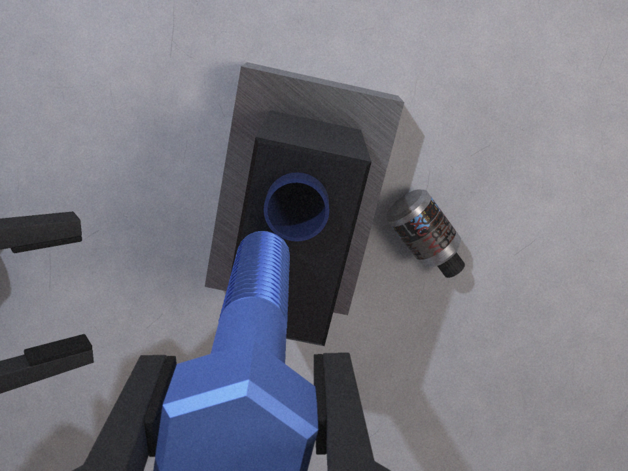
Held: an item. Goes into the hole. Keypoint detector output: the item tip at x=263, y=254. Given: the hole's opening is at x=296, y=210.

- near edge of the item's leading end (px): x=267, y=232
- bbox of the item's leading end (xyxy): [238, 231, 287, 276]
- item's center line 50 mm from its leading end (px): x=253, y=318
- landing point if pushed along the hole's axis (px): x=264, y=250
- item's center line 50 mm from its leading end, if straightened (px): x=247, y=319
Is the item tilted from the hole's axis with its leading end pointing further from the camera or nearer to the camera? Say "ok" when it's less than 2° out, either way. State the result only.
ok
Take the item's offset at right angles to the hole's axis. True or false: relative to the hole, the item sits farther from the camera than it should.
True
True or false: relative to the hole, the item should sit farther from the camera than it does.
False
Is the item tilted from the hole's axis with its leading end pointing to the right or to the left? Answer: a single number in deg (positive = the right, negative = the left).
-2
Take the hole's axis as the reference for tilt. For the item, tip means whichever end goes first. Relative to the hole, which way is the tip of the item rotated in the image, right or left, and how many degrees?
Left, 2 degrees
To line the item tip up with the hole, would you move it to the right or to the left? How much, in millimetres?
right, 9 mm
